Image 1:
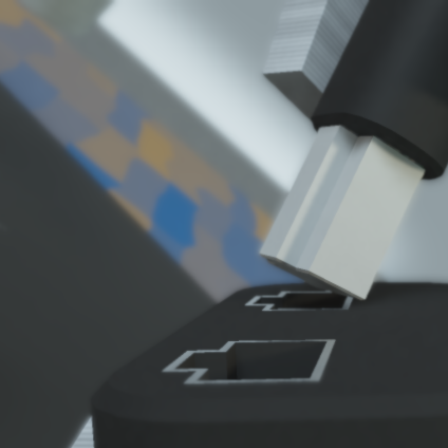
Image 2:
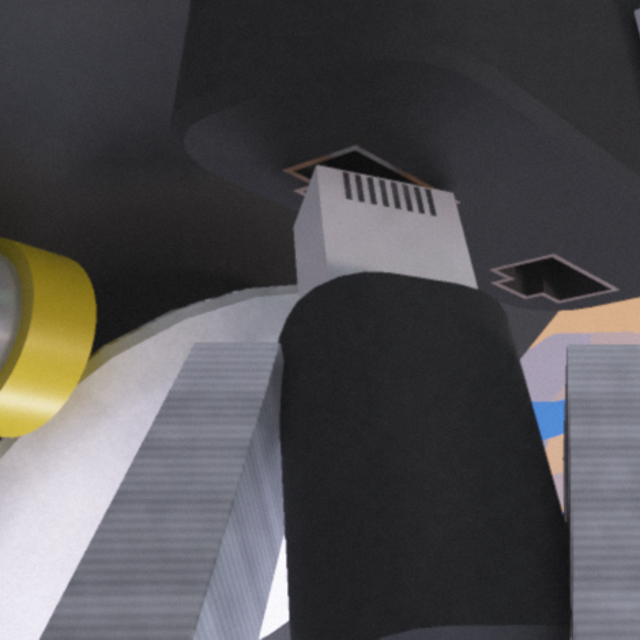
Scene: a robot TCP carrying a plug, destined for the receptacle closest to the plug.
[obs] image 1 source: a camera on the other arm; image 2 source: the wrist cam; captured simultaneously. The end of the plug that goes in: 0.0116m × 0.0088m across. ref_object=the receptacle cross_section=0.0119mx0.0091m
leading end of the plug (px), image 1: (312, 281)
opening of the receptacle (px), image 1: (312, 300)
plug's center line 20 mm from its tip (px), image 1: (394, 110)
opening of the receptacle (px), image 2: (374, 186)
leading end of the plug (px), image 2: (374, 208)
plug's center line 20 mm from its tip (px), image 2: (403, 388)
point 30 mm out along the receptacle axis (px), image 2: (347, 558)
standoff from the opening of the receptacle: 2 mm
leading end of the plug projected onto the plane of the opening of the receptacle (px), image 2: (375, 186)
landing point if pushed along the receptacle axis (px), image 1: (313, 300)

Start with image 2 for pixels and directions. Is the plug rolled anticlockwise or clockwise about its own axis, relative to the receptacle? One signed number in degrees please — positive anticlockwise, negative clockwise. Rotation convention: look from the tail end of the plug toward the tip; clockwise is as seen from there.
29

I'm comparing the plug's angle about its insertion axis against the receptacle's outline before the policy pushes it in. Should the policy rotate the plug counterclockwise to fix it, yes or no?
No.

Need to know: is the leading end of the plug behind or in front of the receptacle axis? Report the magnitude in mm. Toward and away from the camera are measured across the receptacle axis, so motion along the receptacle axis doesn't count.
0 mm

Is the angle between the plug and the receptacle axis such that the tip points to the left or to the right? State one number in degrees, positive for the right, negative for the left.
-8

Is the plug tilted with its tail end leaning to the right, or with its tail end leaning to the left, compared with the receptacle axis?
right

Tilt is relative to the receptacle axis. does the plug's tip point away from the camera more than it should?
yes

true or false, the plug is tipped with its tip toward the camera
false
